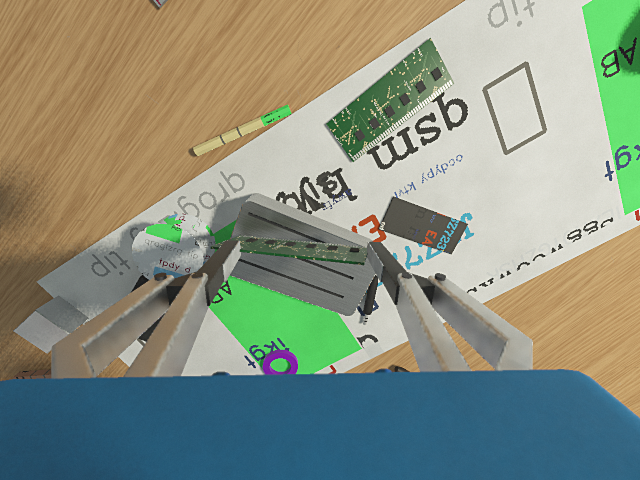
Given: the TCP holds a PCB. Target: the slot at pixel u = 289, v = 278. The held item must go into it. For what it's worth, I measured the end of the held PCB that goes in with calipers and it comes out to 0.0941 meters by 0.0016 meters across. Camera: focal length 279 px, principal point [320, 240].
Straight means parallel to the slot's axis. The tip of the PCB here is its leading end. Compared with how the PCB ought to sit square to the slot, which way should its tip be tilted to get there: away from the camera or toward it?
Toward it

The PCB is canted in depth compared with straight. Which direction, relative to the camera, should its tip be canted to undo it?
Toward the camera

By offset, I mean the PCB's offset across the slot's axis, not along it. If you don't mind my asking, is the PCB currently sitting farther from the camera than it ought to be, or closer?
closer

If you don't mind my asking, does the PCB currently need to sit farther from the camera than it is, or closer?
farther

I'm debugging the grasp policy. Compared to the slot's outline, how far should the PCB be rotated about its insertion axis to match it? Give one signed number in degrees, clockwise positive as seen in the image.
22°

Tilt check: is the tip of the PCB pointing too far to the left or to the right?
right

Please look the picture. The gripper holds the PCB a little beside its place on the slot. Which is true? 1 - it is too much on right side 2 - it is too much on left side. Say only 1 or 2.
1

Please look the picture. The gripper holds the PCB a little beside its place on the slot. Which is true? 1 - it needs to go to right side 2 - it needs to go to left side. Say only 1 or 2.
2

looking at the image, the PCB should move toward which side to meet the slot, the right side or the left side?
the left side
